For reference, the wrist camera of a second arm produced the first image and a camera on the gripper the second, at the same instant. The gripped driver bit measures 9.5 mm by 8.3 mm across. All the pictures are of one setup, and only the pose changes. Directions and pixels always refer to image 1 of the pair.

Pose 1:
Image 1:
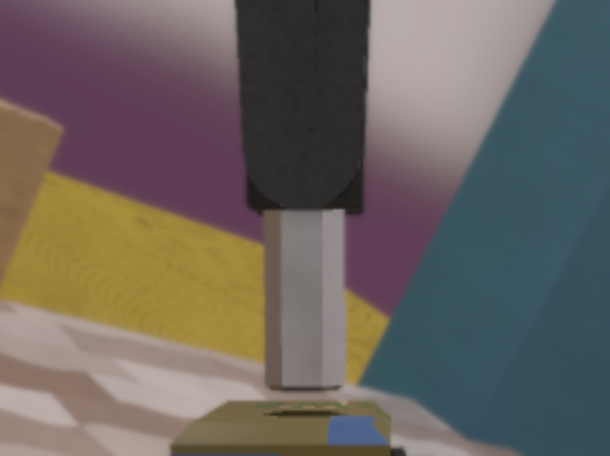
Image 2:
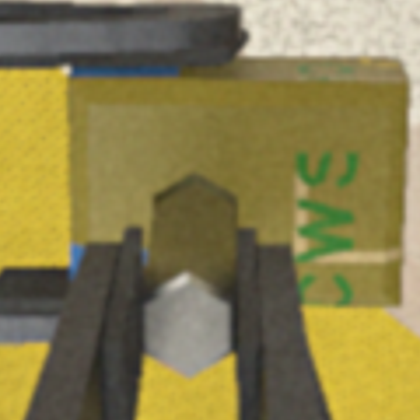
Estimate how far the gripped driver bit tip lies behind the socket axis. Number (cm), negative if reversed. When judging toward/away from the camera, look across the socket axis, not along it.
0.00

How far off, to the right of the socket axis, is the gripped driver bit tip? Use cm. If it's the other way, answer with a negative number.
0.00

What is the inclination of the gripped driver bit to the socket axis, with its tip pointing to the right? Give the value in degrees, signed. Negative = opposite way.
0
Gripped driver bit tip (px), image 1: [304, 389]
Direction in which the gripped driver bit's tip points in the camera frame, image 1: [0.00, 0.99, 0.16]
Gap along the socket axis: 0.29 cm

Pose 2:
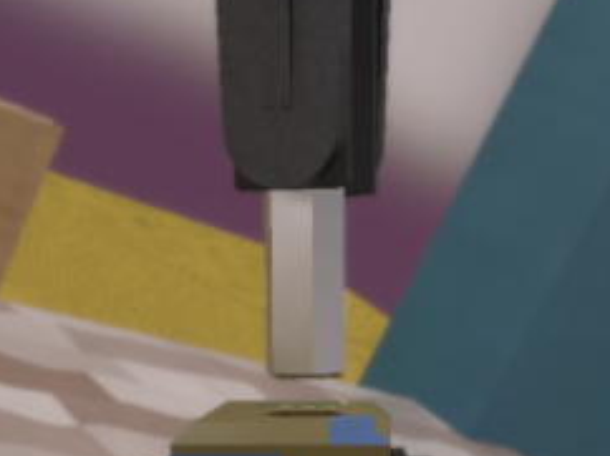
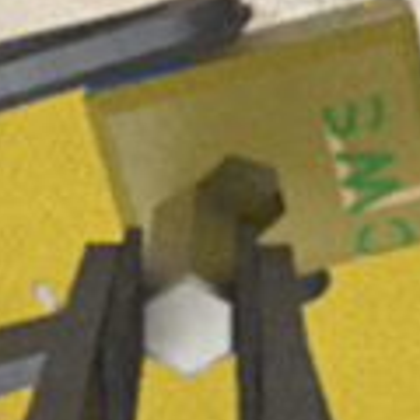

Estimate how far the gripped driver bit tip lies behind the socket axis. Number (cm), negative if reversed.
-0.50

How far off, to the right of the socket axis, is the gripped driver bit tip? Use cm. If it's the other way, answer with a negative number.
0.00

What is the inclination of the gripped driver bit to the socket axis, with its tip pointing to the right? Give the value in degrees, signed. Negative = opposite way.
0
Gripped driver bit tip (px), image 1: [305, 377]
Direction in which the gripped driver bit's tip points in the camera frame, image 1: [0.00, 0.99, 0.16]
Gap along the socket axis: 0.47 cm

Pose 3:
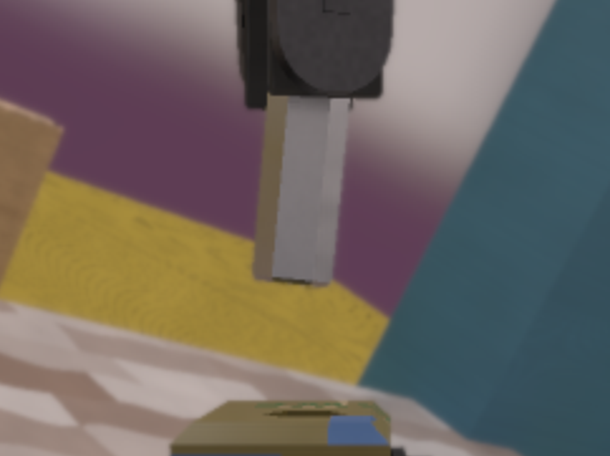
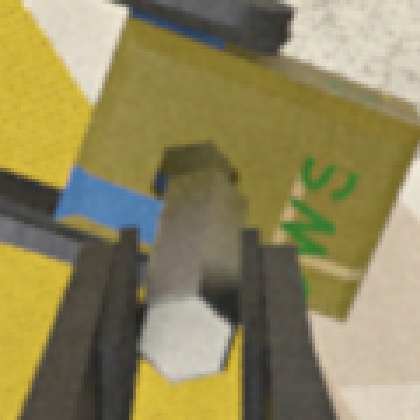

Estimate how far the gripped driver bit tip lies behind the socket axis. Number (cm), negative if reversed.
0.07

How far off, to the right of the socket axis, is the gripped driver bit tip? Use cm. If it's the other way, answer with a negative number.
-0.15

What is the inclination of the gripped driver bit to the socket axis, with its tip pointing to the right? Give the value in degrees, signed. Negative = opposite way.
-6
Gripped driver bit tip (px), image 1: [291, 284]
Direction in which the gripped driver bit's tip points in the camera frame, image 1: [-0.10, 0.98, 0.17]
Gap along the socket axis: 1.53 cm

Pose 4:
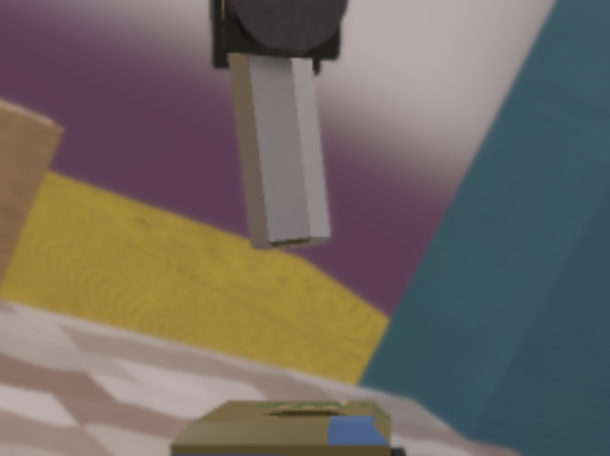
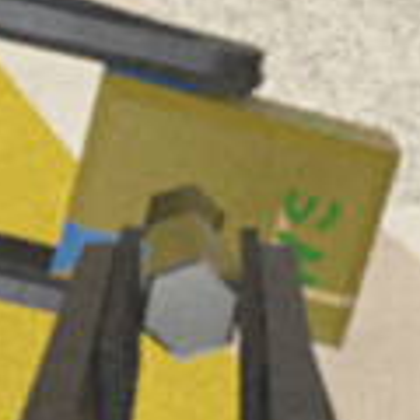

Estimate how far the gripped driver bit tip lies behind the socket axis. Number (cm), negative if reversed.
0.01

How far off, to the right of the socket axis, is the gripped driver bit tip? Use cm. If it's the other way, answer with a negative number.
-0.15

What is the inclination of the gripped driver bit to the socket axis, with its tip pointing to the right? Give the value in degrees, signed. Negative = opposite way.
6
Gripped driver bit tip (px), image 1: [290, 246]
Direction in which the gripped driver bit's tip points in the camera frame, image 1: [0.11, 0.98, 0.15]
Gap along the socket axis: 1.97 cm
